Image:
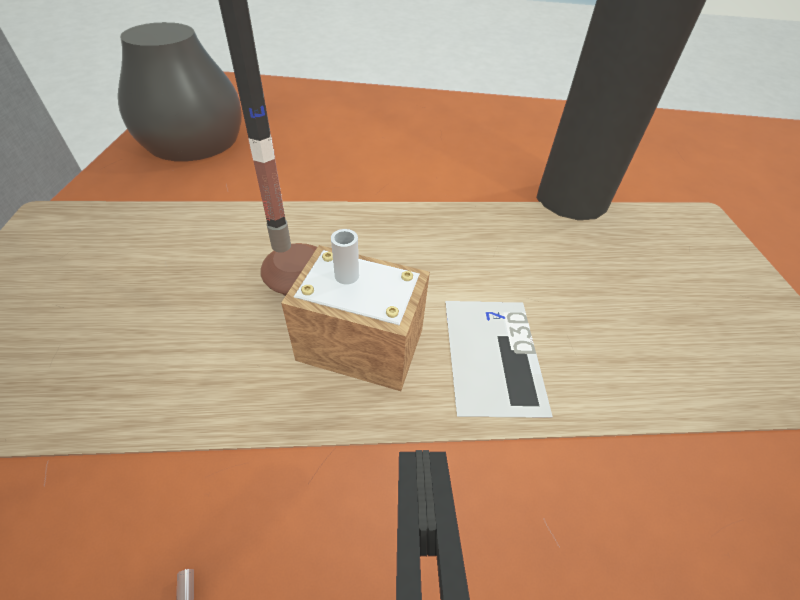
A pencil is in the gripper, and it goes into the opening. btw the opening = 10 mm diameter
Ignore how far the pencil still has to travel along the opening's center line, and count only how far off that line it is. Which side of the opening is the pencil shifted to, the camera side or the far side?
The camera side, 18.6 mm.
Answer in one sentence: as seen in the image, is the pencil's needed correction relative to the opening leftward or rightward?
Its needed correction is rightward.
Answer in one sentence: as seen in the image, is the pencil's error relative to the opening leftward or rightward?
Its error is leftward.
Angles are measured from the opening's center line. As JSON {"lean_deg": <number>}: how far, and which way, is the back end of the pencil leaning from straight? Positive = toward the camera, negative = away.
{"lean_deg": 2.3}
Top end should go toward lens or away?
away
